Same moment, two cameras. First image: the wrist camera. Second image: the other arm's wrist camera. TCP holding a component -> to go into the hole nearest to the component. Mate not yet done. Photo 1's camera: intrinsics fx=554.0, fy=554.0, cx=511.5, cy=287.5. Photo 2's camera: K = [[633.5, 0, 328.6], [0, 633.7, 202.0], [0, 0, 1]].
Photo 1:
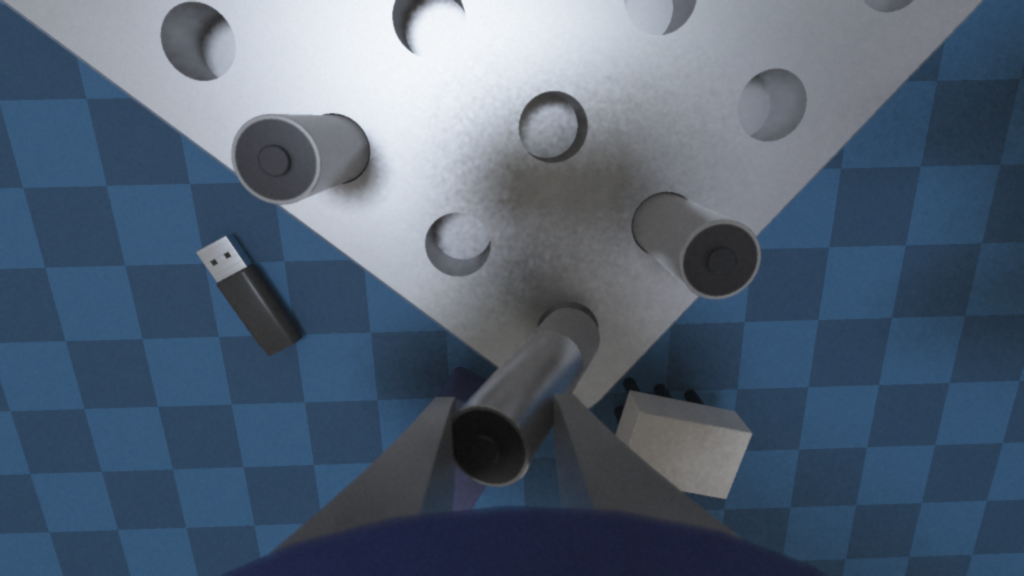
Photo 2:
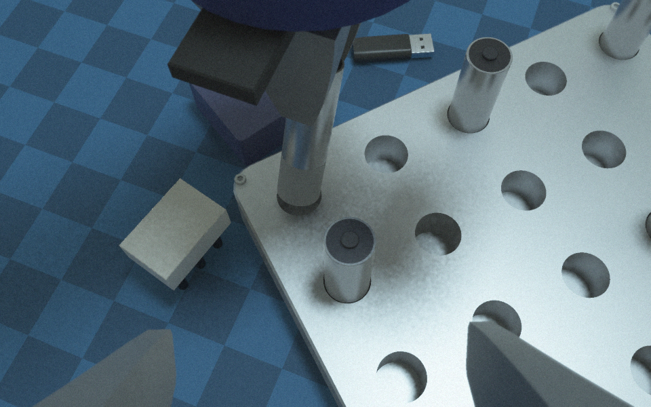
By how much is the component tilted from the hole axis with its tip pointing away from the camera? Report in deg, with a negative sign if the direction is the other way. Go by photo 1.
8
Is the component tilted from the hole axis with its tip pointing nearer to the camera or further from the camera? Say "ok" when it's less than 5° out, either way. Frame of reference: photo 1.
Further
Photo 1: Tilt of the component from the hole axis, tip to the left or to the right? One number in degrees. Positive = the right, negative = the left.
21
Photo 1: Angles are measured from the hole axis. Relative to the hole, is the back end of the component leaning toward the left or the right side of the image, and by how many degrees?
Toward the left side, 21 degrees
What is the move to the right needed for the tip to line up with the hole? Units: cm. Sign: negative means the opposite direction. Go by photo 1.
0.0
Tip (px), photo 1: (570, 336)
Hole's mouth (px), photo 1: (567, 331)
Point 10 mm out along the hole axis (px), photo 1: (571, 343)
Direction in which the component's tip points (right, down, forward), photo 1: [0.35, -0.26, 0.90]
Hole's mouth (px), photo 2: (299, 195)
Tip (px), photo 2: (298, 191)
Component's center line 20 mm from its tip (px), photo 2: (304, 156)
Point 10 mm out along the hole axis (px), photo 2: (298, 184)
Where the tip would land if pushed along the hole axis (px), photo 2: (298, 195)
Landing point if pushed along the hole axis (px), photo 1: (568, 331)
